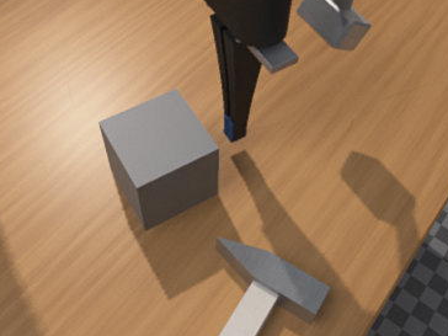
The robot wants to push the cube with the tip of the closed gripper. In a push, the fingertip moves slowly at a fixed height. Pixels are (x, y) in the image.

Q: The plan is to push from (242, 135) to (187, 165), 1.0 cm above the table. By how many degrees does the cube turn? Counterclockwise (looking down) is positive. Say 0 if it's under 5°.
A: 0
